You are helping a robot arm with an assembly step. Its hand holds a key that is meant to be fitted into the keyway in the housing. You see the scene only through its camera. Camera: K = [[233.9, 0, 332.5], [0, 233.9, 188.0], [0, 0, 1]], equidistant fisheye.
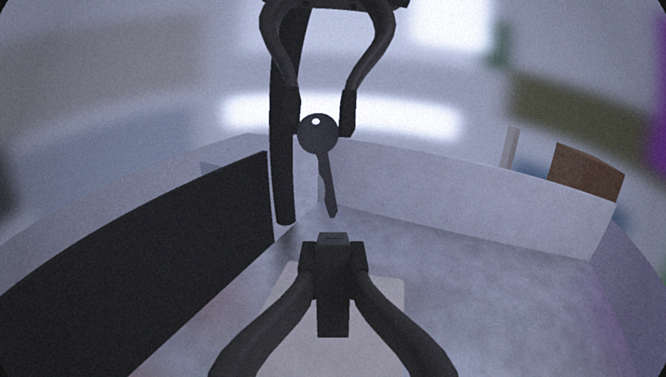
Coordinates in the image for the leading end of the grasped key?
(332, 217)
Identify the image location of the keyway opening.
(332, 238)
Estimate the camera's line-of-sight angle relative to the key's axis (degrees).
83.3°
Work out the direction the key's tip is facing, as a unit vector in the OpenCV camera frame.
[0.17, 0.99, -0.01]
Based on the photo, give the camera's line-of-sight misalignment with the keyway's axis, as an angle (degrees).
77.3°
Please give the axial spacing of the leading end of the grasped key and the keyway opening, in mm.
9.7 mm
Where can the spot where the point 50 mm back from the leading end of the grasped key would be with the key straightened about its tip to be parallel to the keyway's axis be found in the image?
(332, 118)
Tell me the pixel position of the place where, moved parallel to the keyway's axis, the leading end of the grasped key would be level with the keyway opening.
(332, 237)
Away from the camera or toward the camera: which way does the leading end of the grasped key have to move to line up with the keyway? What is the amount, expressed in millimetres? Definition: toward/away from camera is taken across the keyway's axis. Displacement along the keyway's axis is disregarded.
Can't tell exactly from this view: probably between 8.0 mm toward and 2.0 mm away. I'd look again from closer, or from another side.
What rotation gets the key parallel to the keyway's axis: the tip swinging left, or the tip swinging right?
Left
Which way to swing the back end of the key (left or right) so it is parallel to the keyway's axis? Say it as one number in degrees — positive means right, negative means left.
9.7
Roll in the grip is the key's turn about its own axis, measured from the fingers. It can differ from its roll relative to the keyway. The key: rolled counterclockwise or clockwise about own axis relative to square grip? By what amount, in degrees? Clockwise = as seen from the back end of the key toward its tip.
Can't tell exactly from this view: somewhere between 19.0° clockwise and 17.0° counterclockwise. I'd look again from closer, or from another side.
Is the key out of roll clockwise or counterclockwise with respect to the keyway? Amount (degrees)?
Hard to tell from this view: probably between 26.0° clockwise and 9.0° counterclockwise. A closer look or another angle would help.
